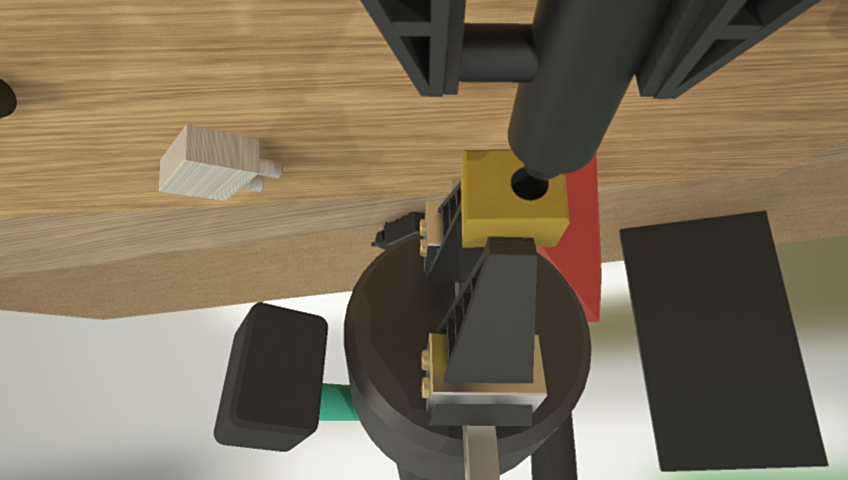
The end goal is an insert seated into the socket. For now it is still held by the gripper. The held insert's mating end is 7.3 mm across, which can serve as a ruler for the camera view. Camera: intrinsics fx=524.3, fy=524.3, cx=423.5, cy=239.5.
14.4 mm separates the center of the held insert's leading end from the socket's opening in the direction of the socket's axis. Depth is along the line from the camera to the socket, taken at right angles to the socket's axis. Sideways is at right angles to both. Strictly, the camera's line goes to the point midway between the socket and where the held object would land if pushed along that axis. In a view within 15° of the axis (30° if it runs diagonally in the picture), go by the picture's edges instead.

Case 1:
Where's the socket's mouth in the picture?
[529, 183]
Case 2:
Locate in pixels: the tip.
[542, 163]
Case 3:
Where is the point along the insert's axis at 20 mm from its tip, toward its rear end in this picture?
[571, 84]
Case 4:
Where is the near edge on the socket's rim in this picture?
[524, 199]
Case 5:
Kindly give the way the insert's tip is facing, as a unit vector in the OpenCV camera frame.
[-0.01, 0.46, 0.89]
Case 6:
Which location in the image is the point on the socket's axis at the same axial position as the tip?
[541, 149]
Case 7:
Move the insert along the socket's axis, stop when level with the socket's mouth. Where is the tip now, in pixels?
[531, 196]
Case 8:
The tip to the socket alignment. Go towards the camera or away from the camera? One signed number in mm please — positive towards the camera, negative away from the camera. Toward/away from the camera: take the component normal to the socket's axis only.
-2.8
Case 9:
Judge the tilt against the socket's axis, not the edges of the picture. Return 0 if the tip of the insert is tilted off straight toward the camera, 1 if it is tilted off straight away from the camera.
0
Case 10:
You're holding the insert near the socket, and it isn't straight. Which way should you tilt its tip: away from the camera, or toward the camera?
away
